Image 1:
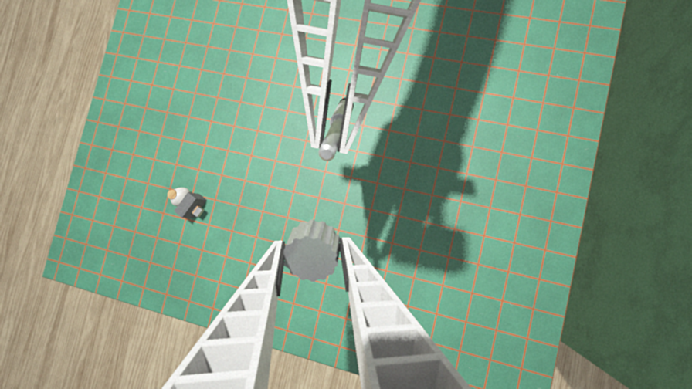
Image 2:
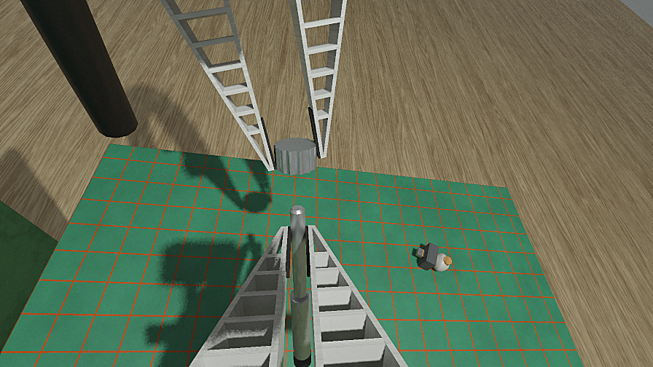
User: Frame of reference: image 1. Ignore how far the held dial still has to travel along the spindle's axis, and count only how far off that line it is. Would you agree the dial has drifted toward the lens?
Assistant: No
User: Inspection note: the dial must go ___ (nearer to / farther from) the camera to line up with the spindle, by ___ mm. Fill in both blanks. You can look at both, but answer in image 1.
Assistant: Nearer to, 48.1 mm
